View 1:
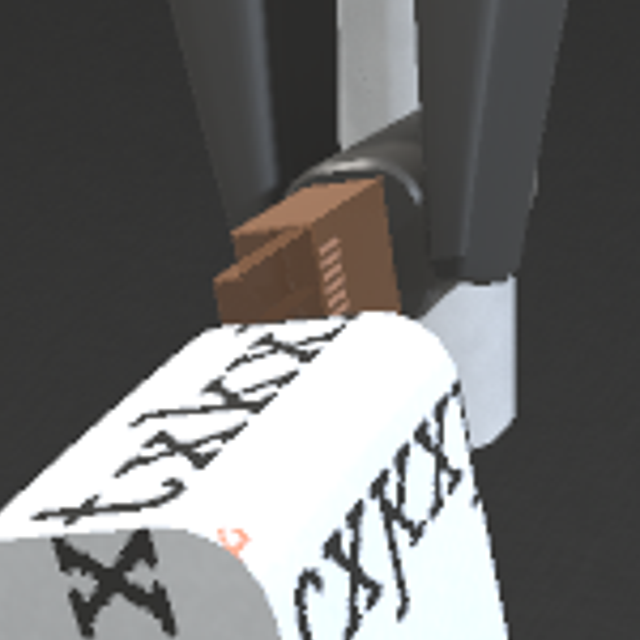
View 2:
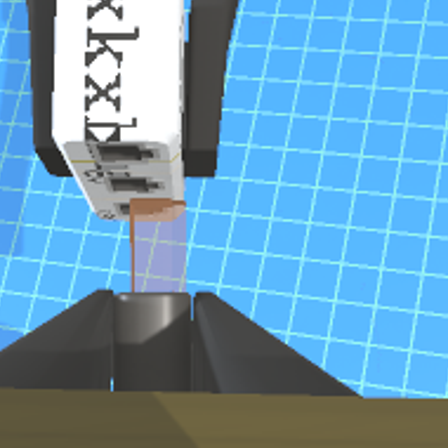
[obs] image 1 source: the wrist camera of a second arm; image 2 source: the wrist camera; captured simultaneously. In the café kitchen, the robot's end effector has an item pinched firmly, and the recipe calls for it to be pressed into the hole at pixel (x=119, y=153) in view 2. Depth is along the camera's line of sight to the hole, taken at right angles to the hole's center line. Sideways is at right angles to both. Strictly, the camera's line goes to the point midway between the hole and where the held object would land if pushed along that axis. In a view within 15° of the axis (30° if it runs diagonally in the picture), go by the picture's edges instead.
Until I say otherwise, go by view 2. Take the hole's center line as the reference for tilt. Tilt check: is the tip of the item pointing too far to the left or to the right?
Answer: left
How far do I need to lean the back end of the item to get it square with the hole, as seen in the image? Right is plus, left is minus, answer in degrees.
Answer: -2°
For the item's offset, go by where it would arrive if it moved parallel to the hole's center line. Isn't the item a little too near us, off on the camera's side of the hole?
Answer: Yes
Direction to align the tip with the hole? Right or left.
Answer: left
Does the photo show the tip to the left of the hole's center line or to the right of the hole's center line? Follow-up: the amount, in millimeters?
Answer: right, 6 mm
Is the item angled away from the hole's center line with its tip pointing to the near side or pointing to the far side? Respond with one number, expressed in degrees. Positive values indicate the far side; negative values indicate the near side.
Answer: -3
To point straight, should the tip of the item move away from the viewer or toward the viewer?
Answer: away
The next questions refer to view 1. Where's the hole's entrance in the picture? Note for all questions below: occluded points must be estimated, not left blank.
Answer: (329, 451)
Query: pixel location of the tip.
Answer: (283, 304)
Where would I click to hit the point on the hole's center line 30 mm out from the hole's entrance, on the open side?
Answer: (462, 304)
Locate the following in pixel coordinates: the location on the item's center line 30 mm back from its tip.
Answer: (413, 208)
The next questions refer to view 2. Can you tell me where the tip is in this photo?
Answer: (152, 203)
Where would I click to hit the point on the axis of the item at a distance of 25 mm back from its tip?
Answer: (153, 355)
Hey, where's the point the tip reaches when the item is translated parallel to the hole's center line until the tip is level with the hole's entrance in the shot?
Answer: (153, 142)
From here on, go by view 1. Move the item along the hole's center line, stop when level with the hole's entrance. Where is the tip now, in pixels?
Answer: (226, 355)
